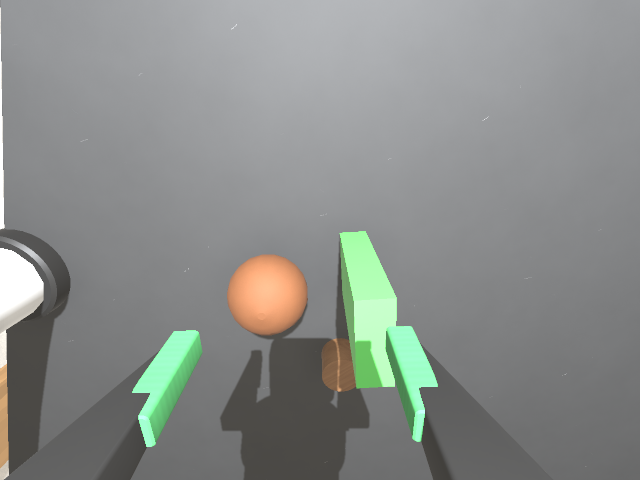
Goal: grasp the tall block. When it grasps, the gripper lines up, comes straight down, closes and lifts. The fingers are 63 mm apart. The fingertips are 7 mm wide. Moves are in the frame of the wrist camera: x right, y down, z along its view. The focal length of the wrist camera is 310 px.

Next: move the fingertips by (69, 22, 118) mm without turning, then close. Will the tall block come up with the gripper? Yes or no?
No

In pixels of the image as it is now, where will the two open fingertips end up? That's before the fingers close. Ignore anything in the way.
(359, 319) and (446, 317)

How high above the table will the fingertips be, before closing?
85 mm

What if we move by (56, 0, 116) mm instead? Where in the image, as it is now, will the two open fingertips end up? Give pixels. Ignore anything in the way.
(341, 288) and (429, 287)

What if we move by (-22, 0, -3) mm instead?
(132, 345) and (322, 341)

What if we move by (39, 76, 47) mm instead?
(316, 464) and (444, 461)

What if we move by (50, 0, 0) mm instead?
(348, 342) and (533, 338)

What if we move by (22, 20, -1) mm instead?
(266, 402) and (451, 398)

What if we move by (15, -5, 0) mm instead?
(243, 327) and (427, 323)

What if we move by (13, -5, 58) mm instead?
(267, 297) and (387, 294)

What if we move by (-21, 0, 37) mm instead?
(185, 315) and (322, 312)
